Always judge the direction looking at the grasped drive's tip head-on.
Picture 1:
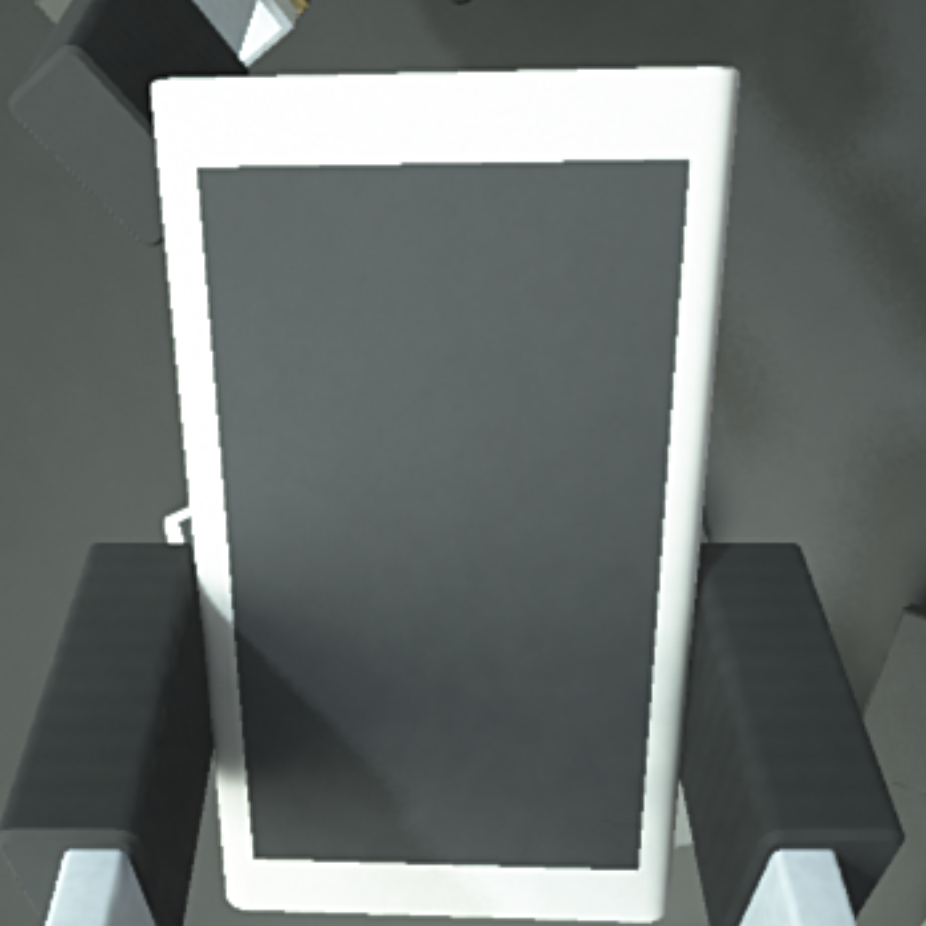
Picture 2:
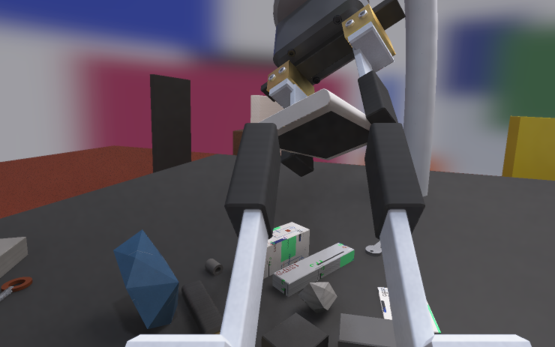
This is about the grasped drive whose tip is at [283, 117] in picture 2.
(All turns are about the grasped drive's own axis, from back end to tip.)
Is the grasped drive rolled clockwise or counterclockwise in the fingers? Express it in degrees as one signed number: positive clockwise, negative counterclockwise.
4
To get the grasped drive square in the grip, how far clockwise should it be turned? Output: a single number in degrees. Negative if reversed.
-4
